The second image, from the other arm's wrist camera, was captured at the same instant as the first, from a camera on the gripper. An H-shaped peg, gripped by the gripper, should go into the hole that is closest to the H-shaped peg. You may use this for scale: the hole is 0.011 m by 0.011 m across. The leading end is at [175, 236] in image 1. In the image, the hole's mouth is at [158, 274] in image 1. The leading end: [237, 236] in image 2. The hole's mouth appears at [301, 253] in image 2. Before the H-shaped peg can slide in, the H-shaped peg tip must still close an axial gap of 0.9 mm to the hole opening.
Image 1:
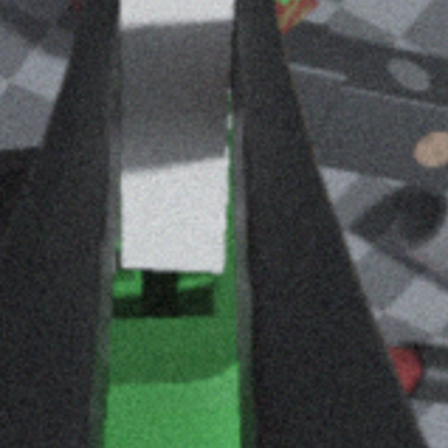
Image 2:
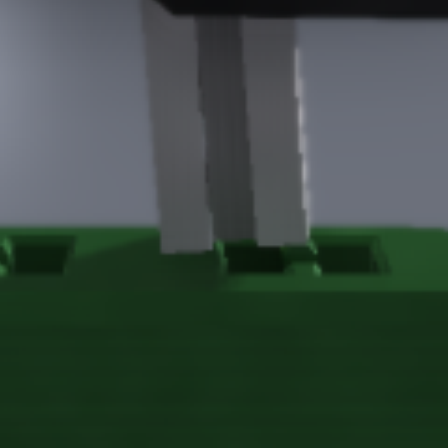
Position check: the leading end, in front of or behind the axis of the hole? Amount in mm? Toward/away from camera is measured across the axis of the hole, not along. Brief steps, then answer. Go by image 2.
Image 2: leading end at [237, 236], hole at [301, 253]
Image 1: leading end at [175, 236], hole at [158, 274]
Let g be the gap along the axis, d the offset away from image 2's camera, and s the offset to the right in image 2
s ≈ -4.7 mm
In image 2 it looks 1.2 mm out along the axis: 0.97 g + 0.24 d = 1.2
In image 1 it looks 2.1 mm across the axis (right is positive): 1.0 d - 0.1 s = 2.1
Solving: g = 0.8 mm, d = 1.6 mm
So: 1.6 mm behind
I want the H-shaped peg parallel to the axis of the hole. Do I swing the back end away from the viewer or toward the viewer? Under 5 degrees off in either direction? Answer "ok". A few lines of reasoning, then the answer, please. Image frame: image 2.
Leading end at [237, 236]
10 mm back along its center line: [226, 98]
If it were straight, that would be at [238, 99]
The difference has a component of 1.4 px away from the viewer
At about 2.4 px/mm, that's 1.4 / 2.4 = 0.6 mm
Its back end leans asin(0.6 / 10) = 3° that way, so its leading end points toward the viewer
So: ok
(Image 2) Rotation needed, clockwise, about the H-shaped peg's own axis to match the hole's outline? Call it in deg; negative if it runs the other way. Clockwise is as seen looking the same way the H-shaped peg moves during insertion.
-4
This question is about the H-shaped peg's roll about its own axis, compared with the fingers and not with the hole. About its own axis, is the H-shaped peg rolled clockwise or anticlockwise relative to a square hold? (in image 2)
Clockwise
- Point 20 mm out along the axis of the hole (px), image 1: [147, 130]
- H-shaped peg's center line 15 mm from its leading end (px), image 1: [177, 122]
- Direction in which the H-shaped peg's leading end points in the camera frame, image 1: [-0.01, 0.84, 0.55]
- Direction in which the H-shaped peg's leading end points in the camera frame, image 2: [0.08, 0.96, 0.28]
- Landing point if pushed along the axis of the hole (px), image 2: [237, 248]
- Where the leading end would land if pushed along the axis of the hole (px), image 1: [175, 242]
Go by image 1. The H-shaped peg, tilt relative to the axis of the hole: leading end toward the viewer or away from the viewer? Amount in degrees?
4 degrees toward
